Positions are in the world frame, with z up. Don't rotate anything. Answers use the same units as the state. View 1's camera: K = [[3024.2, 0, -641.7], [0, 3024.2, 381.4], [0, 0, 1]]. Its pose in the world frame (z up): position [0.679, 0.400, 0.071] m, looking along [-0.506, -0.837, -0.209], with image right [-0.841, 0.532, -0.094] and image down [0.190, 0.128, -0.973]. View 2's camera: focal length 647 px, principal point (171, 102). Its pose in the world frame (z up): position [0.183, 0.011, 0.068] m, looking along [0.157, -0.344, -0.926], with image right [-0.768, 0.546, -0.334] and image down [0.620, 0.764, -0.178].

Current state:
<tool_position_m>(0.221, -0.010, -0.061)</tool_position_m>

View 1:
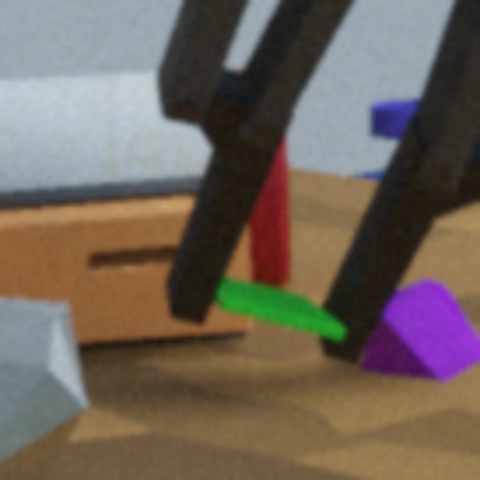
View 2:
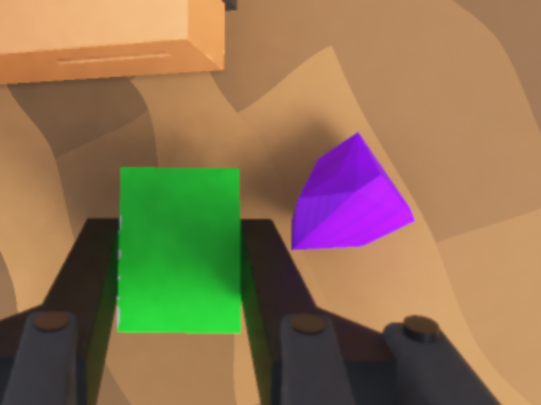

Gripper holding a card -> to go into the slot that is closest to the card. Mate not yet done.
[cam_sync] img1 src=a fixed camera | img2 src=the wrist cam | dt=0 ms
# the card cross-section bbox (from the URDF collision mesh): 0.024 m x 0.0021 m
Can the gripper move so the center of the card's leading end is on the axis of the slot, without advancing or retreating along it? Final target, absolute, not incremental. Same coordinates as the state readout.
(0.233, -0.019, -0.058)
